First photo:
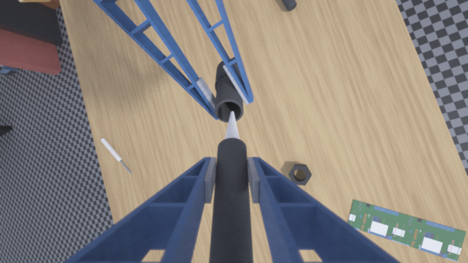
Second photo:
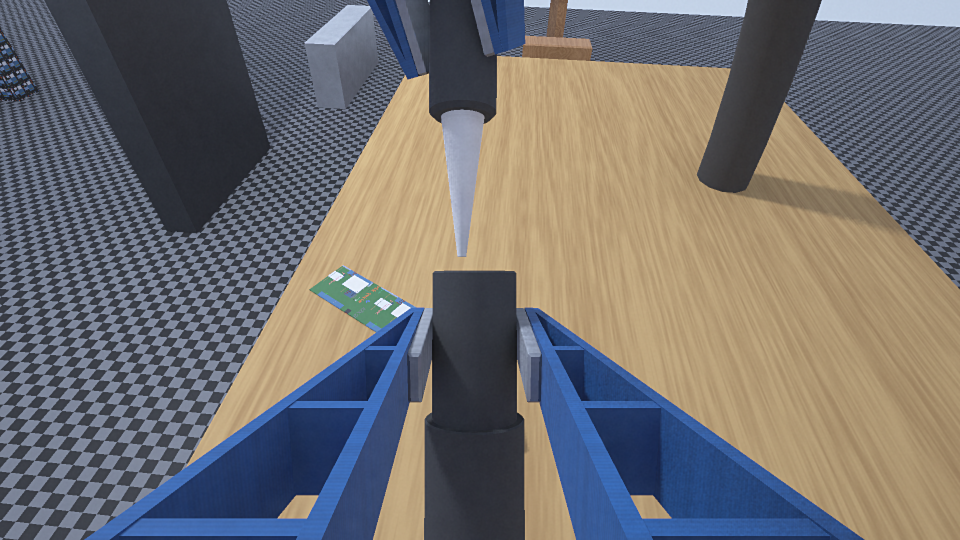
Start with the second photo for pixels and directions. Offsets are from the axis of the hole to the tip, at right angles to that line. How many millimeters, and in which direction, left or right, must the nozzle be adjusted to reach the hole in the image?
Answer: 3 mm, right
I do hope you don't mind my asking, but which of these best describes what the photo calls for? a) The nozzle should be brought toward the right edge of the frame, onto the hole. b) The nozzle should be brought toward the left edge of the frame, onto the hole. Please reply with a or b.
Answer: a
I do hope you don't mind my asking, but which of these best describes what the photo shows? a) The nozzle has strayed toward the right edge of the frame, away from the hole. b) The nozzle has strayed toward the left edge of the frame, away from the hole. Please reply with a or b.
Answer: b
